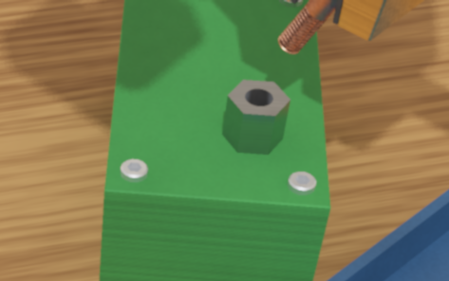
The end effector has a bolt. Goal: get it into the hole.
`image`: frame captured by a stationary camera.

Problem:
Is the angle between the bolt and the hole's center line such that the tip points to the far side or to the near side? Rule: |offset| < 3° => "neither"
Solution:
far side

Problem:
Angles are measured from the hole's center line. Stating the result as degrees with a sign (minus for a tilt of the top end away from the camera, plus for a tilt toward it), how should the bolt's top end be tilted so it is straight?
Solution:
-7°

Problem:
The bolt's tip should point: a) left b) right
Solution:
b

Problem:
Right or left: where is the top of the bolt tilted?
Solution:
right

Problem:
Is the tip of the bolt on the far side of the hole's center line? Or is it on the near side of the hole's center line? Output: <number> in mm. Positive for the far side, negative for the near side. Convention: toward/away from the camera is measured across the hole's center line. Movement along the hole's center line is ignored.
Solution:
4.6
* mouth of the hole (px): (259, 97)
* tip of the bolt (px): (288, 44)
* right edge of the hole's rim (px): (273, 99)
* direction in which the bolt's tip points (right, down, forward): [-0.37, 0.46, 0.80]
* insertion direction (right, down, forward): [-0.01, 0.68, 0.73]
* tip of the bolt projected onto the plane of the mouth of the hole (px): (280, 86)
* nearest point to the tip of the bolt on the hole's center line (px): (266, 55)
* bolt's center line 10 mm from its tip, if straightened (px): (296, 0)
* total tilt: 25°
